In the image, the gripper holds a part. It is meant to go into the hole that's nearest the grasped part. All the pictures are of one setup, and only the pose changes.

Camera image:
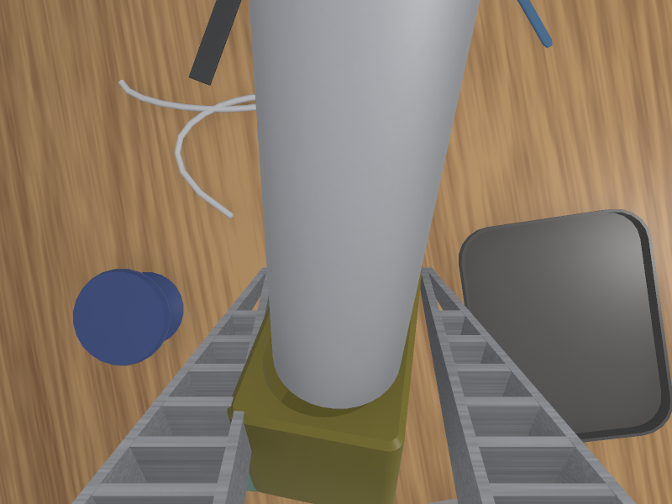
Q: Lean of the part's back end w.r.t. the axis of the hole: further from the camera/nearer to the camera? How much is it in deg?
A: 2 degrees further

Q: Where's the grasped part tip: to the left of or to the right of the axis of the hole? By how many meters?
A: 0.0025 m right

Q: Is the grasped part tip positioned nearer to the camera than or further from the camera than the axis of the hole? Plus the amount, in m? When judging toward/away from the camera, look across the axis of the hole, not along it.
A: 0.0002 m further

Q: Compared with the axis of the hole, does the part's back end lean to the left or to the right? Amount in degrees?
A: 4 degrees right

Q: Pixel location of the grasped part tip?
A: (337, 351)

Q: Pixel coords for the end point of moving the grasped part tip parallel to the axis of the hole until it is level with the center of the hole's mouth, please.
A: (337, 356)

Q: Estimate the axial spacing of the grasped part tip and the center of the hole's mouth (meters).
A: 0.0019

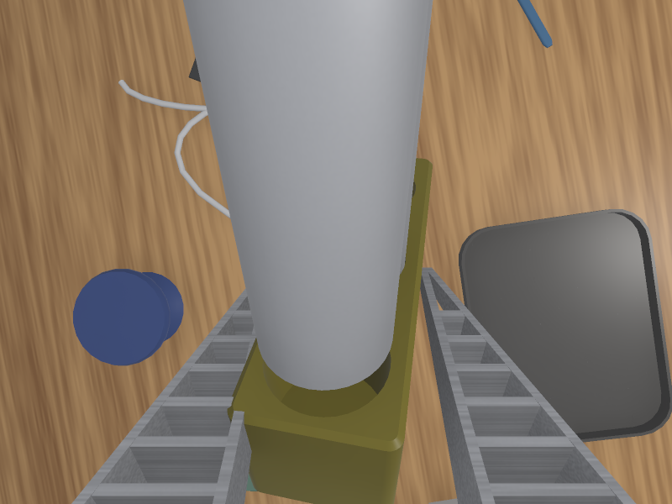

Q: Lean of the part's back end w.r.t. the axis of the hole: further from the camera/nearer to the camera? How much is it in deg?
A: 0 degrees

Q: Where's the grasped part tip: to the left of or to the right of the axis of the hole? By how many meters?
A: 0.0000 m

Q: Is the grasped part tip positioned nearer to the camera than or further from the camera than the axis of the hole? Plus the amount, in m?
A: 0.0000 m

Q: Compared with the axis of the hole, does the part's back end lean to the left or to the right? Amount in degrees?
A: 0 degrees

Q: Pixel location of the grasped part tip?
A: (325, 329)

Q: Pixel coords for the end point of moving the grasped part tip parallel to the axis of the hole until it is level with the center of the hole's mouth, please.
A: (327, 357)

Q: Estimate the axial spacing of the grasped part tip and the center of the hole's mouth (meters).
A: 0.0105

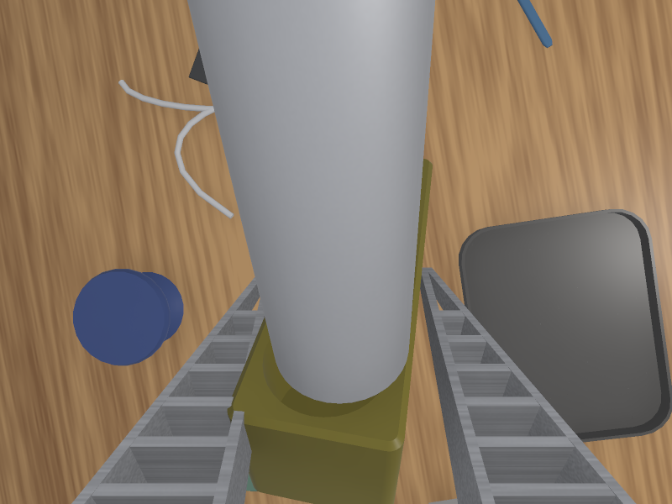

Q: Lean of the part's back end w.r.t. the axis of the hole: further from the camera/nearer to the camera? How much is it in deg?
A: 1 degree further

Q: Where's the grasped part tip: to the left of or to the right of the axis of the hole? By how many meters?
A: 0.0035 m right

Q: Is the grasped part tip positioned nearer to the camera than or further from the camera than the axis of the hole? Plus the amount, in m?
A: 0.0017 m nearer

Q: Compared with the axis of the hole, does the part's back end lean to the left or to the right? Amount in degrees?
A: 2 degrees left

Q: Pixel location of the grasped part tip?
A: (341, 342)

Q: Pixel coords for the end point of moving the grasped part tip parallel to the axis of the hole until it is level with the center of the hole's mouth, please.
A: (341, 362)

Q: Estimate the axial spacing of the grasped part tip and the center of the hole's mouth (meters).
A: 0.0078

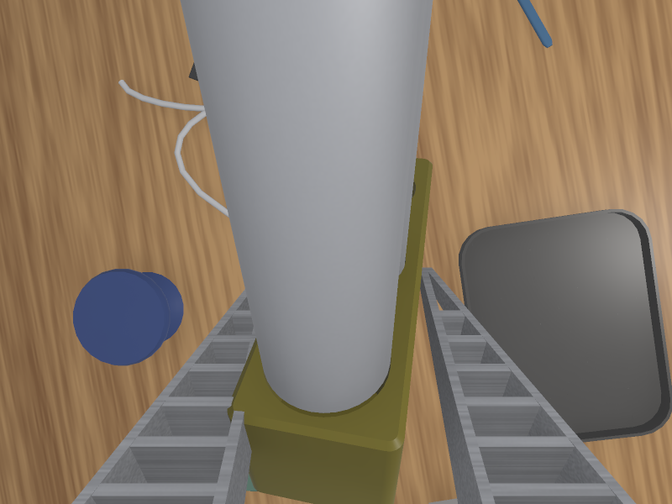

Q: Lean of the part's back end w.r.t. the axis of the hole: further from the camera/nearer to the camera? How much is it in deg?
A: 0 degrees

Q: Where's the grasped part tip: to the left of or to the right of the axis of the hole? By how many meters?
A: 0.0000 m

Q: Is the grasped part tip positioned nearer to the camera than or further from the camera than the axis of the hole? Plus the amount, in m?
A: 0.0000 m

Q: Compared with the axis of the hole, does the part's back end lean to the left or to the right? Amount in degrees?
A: 0 degrees

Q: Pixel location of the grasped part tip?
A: (326, 353)

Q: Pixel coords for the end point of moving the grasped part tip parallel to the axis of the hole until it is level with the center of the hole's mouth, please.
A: (326, 357)

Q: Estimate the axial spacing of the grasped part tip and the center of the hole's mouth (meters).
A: 0.0015

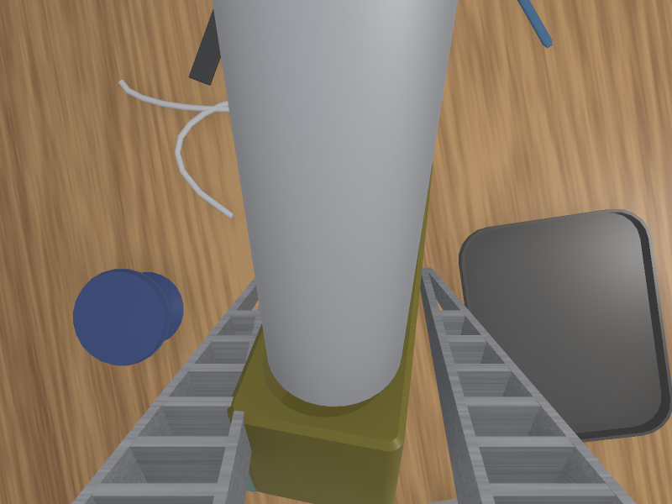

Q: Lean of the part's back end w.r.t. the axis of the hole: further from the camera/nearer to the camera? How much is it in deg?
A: 1 degree further

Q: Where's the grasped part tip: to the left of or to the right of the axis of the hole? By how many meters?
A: 0.0019 m right

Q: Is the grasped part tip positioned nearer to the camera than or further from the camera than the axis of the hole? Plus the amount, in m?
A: 0.0022 m nearer

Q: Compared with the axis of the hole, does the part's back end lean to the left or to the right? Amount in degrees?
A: 2 degrees right

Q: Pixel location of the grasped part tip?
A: (334, 345)

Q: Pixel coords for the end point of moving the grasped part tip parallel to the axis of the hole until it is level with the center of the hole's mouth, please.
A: (335, 364)

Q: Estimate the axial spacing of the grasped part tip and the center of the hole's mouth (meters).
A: 0.0075

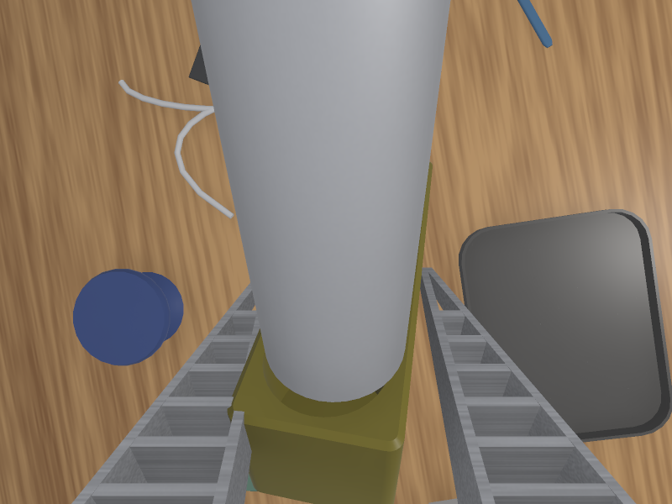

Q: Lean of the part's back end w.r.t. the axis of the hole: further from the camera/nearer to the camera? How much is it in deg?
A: 0 degrees

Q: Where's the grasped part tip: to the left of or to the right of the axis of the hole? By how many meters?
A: 0.0021 m right

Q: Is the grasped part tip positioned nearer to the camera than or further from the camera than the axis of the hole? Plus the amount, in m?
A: 0.0036 m nearer

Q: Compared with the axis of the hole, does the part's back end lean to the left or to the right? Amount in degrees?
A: 0 degrees

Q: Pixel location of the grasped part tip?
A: (335, 338)

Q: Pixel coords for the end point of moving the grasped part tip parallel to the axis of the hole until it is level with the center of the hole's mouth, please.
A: (336, 369)

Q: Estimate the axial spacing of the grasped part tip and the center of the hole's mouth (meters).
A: 0.0120

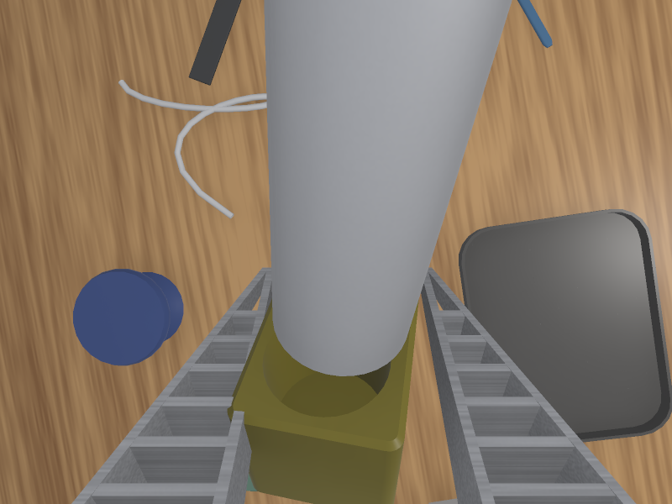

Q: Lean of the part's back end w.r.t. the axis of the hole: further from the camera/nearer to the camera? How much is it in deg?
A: 2 degrees nearer

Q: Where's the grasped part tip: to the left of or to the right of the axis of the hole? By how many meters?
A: 0.0037 m right

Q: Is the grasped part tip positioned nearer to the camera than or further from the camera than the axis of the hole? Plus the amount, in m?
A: 0.0016 m further

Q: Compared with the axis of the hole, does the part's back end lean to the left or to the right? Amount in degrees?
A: 6 degrees right

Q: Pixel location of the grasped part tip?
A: (341, 315)

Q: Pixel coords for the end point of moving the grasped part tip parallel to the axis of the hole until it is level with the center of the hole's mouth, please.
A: (342, 350)

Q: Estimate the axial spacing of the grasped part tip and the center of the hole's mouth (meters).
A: 0.0131

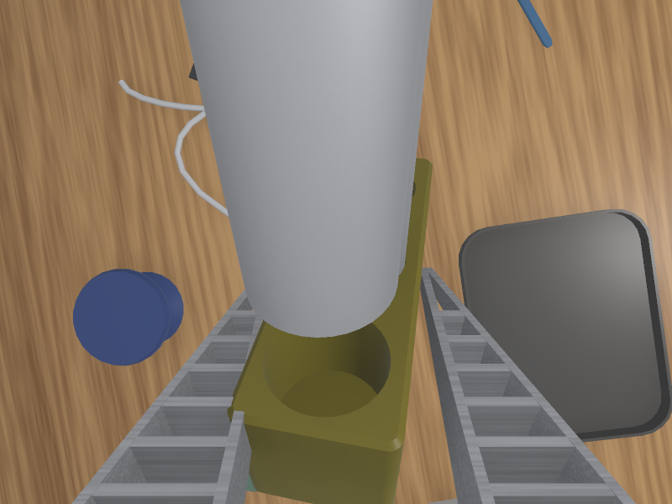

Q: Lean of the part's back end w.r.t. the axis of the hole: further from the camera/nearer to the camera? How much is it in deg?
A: 0 degrees

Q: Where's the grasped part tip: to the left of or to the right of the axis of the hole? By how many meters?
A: 0.0000 m

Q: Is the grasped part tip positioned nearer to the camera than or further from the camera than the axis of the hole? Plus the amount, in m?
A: 0.0001 m nearer

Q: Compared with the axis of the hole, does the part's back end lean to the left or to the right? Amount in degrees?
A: 0 degrees

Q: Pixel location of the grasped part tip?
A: (321, 275)

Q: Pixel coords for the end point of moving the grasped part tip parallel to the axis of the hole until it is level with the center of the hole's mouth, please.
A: (326, 357)

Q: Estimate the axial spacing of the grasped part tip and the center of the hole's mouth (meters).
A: 0.0277
